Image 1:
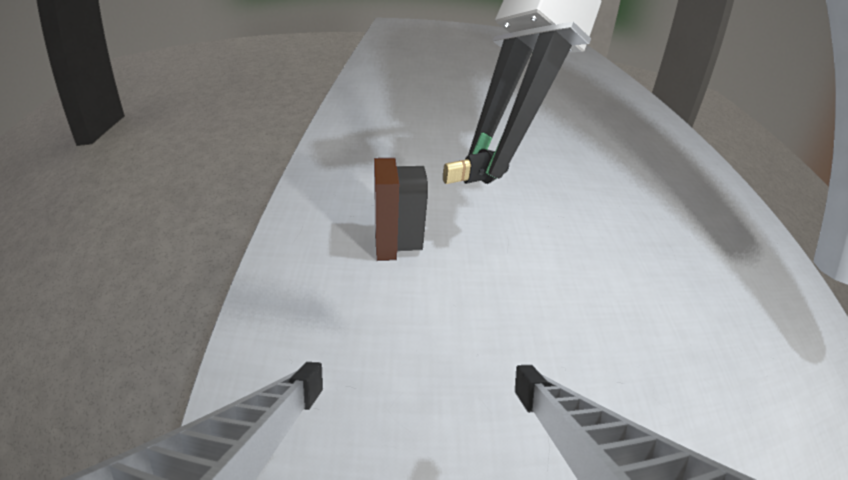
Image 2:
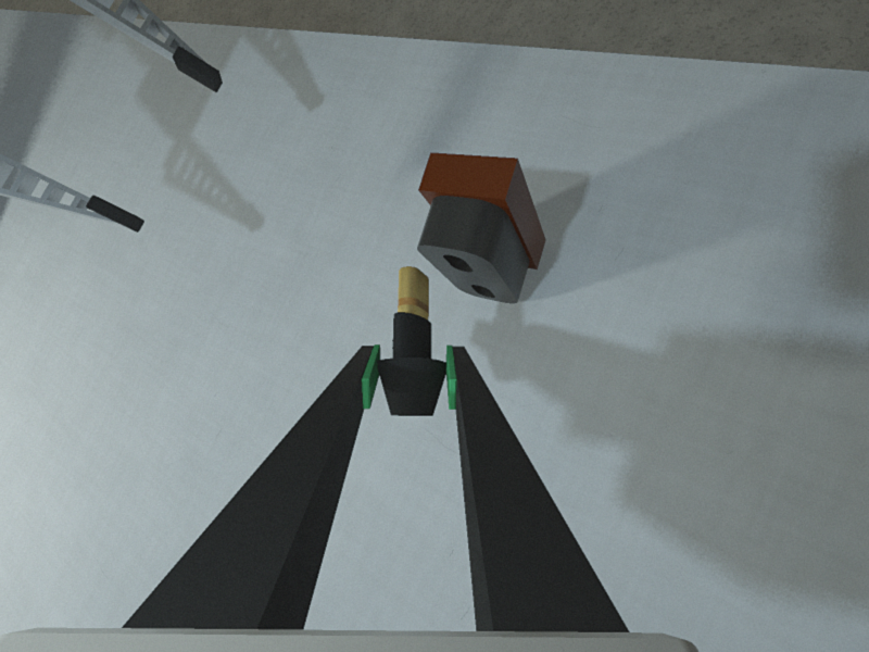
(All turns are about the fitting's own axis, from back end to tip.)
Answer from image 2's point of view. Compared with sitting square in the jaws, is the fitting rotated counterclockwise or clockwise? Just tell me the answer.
Counterclockwise
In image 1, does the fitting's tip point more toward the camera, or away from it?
Toward
